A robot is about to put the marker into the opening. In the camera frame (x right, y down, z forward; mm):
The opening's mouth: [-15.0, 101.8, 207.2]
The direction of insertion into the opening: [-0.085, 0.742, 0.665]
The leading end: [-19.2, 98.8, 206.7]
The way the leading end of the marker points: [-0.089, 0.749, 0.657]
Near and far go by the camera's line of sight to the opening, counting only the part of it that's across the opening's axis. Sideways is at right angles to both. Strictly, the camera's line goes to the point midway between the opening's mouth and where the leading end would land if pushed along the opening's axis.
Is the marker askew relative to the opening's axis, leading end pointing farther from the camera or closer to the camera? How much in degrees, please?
1° closer
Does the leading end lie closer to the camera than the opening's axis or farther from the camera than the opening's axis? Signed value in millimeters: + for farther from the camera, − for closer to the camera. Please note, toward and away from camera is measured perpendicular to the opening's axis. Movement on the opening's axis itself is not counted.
1.6
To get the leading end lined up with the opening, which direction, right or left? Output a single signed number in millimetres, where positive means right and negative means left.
4.5
